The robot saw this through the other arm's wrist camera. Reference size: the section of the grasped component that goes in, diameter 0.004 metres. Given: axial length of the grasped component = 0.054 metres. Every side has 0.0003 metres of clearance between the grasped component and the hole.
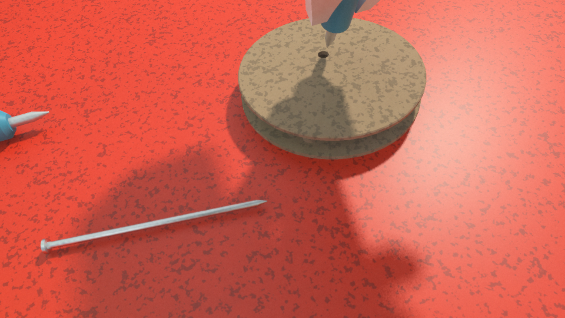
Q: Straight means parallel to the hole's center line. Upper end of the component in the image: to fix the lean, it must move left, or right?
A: left

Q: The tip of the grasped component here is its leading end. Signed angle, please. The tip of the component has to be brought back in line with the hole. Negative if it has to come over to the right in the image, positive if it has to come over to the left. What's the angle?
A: -9°

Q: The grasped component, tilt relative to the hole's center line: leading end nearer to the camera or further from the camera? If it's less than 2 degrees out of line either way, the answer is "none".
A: further

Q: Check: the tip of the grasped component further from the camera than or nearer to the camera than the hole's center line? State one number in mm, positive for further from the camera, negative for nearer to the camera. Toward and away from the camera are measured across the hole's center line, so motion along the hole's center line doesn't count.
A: +2.1

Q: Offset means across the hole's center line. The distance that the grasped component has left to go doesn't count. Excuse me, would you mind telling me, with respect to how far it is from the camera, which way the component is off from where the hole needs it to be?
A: Too far from the camera

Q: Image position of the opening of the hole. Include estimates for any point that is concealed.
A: (323, 54)

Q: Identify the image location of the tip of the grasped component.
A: (327, 47)

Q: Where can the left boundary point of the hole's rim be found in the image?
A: (317, 54)

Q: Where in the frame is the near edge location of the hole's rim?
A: (323, 58)

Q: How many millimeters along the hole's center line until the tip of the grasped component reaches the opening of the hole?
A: 2.1 mm

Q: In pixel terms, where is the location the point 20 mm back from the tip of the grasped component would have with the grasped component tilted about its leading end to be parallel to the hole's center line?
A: (328, 0)

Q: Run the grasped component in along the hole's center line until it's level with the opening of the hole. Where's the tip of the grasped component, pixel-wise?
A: (327, 51)
